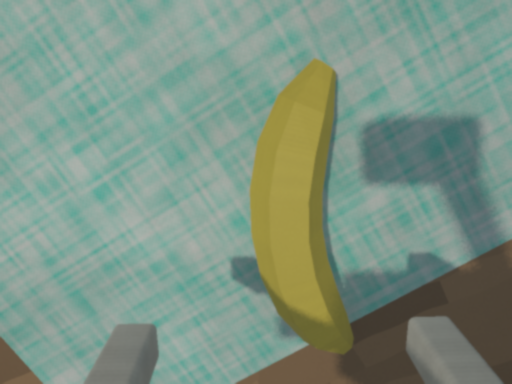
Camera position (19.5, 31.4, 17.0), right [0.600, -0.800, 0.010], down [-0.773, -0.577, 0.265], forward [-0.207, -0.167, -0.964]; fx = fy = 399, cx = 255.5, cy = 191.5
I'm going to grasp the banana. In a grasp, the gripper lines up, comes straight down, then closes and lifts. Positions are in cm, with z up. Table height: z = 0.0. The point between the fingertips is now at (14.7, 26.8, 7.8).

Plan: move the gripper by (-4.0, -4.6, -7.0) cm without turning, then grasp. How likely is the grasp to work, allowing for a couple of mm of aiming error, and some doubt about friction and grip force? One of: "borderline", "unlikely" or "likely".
unlikely

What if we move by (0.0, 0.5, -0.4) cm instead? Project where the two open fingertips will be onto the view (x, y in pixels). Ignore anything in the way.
(146, 322) and (388, 316)

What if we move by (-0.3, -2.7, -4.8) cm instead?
(240, 304) and (407, 300)

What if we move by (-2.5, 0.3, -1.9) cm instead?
(122, 351) and (326, 347)

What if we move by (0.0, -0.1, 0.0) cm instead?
(162, 342) and (410, 337)
